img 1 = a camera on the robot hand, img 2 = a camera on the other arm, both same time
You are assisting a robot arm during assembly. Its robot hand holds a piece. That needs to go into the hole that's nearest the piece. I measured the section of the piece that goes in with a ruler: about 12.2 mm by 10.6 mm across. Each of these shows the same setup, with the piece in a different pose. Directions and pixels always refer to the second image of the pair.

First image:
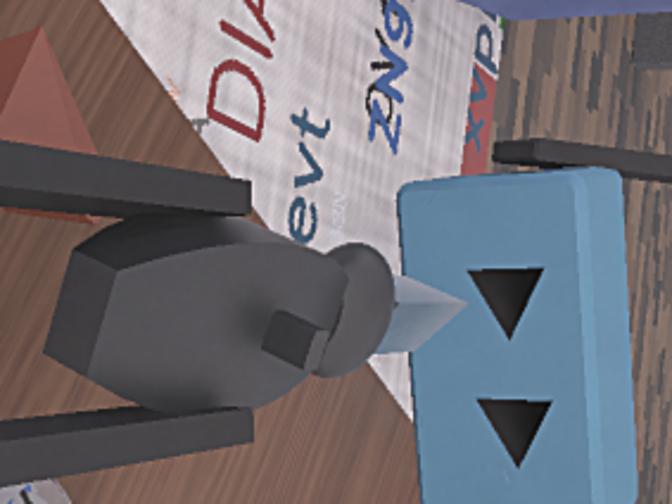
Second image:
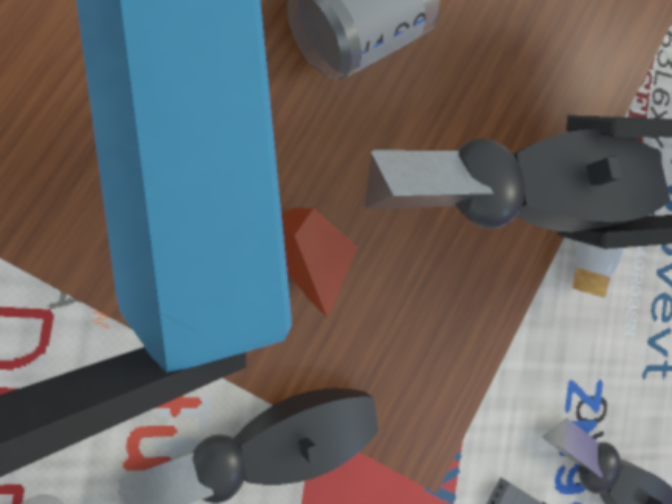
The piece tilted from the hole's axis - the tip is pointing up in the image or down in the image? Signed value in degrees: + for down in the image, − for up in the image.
-9

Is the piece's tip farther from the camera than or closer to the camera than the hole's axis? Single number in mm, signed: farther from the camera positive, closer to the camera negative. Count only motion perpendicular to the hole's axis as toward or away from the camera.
2

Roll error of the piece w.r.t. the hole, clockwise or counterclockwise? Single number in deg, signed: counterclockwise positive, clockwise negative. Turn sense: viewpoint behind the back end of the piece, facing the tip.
-22
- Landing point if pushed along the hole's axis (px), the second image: (248, 210)
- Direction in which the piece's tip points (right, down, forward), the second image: [-0.89, -0.01, -0.45]
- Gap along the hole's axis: 27 mm

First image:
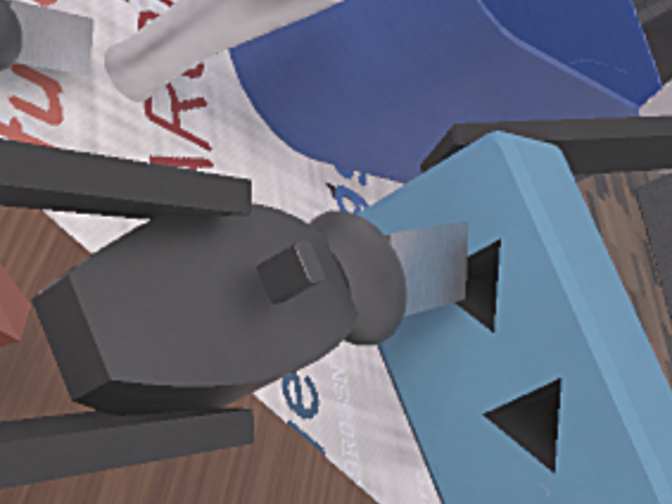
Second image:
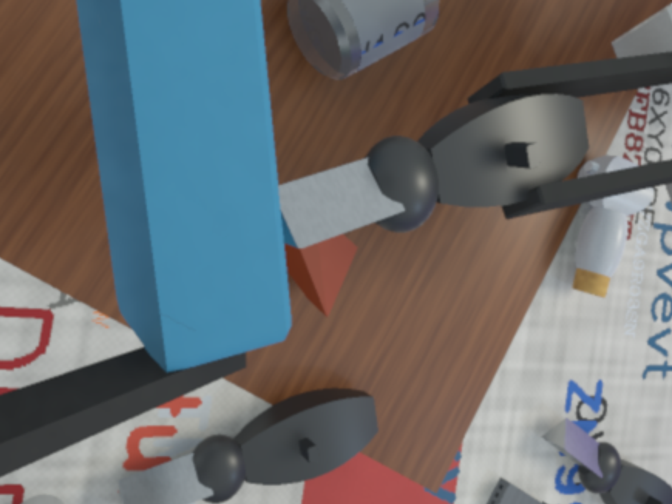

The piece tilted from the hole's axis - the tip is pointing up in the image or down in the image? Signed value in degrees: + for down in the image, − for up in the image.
6

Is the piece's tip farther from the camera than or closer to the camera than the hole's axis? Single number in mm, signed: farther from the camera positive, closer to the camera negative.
1

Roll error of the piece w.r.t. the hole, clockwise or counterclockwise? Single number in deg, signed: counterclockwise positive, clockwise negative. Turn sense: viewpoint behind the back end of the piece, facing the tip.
-2
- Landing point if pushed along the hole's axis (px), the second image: (253, 230)
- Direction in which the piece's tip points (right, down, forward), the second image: [-0.84, 0.25, -0.48]
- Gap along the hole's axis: 5 mm

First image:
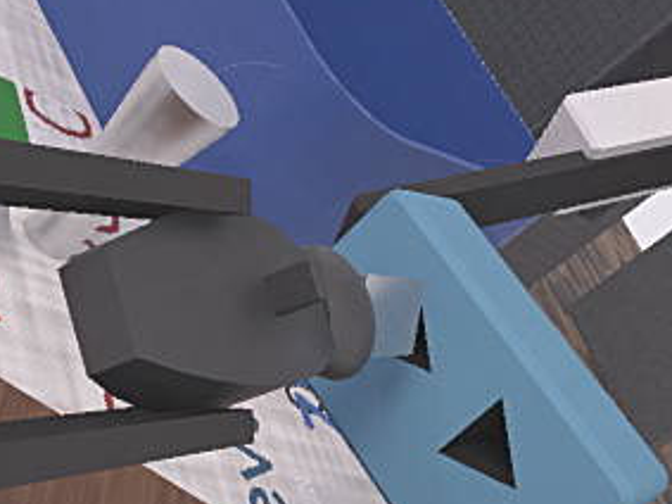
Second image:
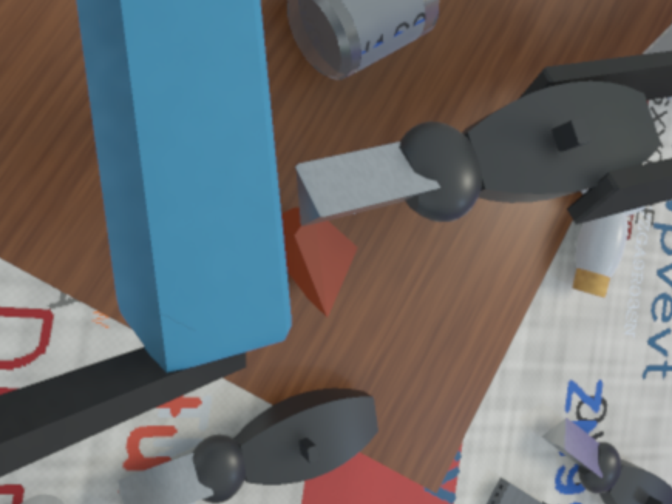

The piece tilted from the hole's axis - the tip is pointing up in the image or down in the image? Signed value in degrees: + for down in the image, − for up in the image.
2

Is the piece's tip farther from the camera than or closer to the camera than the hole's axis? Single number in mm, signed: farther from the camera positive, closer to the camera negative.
-5

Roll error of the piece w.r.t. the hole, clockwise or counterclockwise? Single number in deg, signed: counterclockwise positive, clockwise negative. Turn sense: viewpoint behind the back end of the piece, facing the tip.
-21
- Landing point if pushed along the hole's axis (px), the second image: (262, 211)
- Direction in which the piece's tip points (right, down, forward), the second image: [-0.91, 0.19, -0.37]
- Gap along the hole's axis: 8 mm

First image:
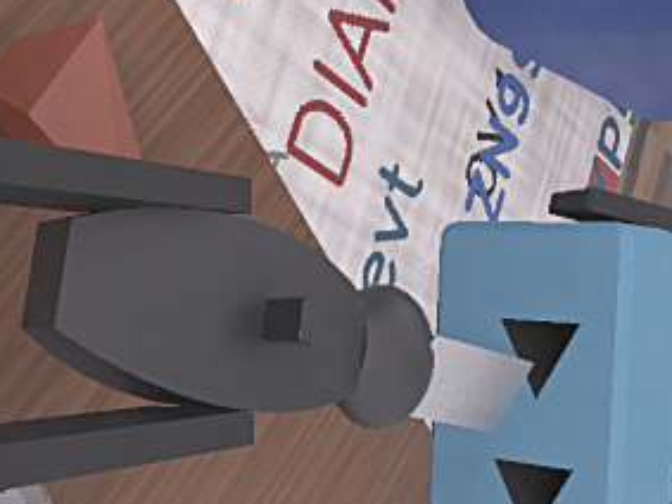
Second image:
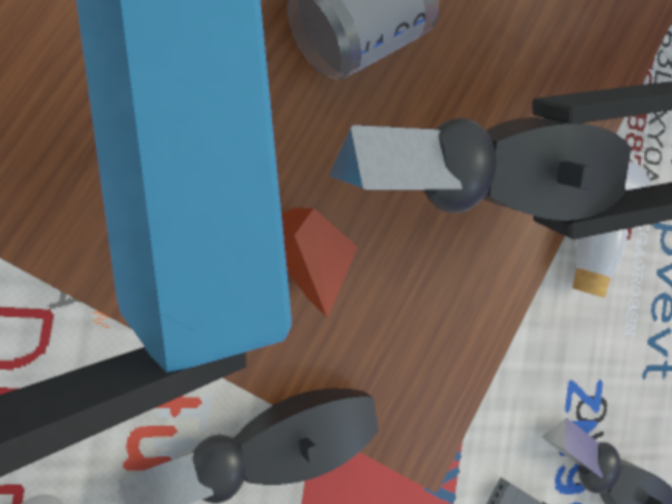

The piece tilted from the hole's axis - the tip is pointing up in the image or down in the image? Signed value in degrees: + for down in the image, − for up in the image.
-9

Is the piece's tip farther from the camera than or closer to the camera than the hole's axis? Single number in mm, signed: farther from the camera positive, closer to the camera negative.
-5

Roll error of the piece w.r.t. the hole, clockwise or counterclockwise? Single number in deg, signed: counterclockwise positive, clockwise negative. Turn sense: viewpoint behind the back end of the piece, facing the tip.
3
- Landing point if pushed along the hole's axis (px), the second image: (255, 179)
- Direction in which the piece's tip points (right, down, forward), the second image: [-0.84, -0.03, -0.55]
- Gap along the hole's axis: 18 mm

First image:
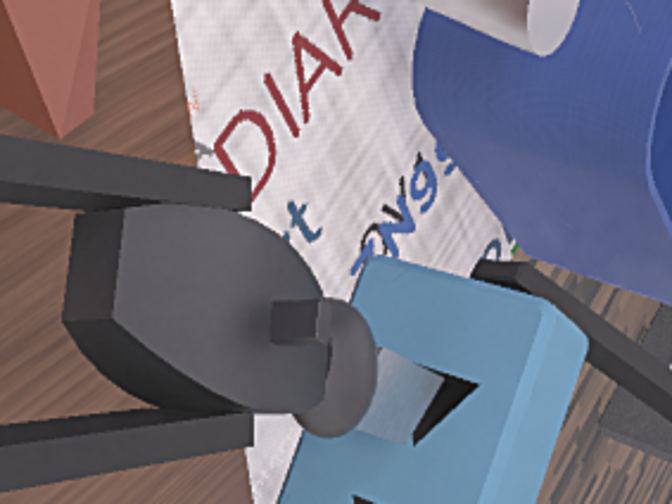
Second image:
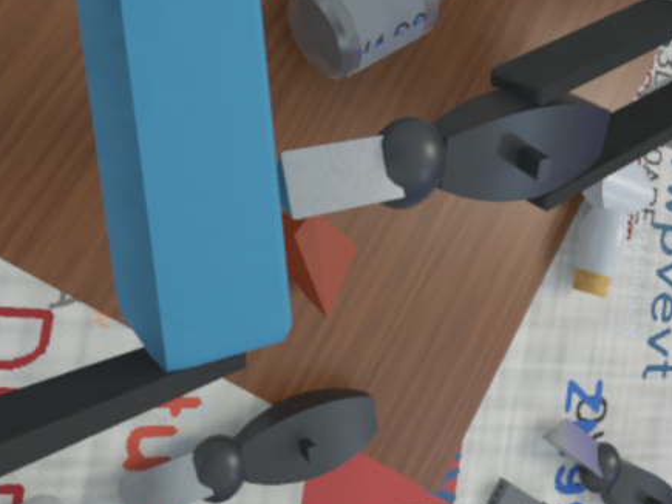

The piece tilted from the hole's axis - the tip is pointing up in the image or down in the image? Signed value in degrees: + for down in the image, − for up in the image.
0

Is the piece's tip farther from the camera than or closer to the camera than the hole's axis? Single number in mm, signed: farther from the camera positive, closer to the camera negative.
0

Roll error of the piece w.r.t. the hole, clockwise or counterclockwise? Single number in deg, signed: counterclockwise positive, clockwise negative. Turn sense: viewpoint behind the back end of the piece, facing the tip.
18
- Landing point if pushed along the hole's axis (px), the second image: (248, 192)
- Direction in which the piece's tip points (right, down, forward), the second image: [-0.88, 0.15, -0.44]
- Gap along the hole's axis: 6 mm

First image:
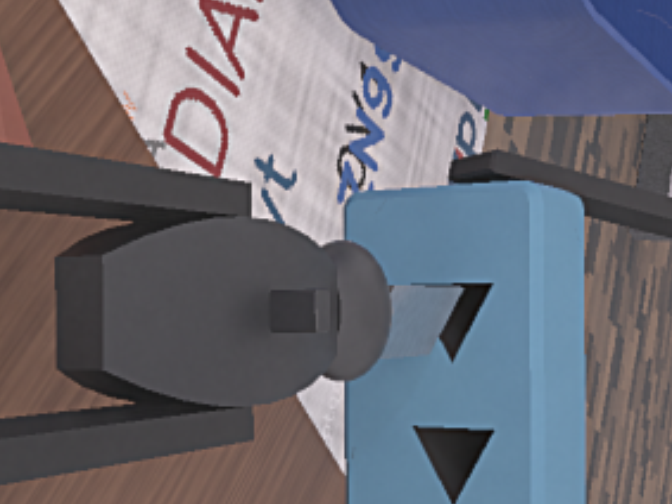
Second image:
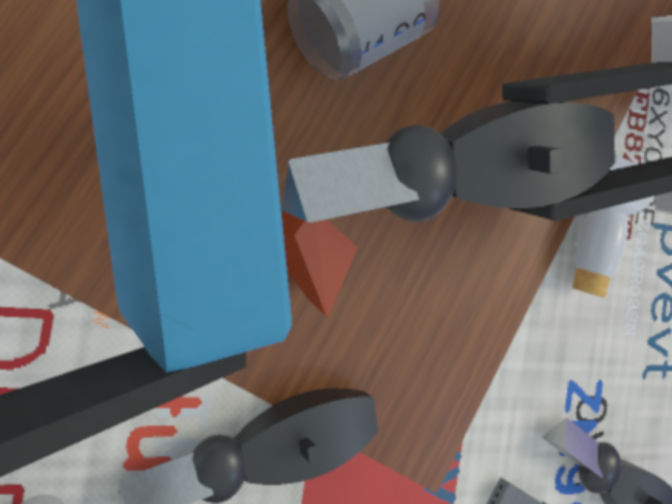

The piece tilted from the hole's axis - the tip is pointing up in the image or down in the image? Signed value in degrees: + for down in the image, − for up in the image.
0

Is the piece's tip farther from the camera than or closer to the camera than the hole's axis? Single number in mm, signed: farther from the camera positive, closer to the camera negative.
0

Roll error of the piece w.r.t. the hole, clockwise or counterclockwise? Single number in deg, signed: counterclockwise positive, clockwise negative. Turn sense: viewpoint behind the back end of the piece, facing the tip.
0
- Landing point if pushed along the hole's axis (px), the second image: (250, 205)
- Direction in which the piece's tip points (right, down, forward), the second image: [-0.88, 0.15, -0.44]
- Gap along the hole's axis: 8 mm
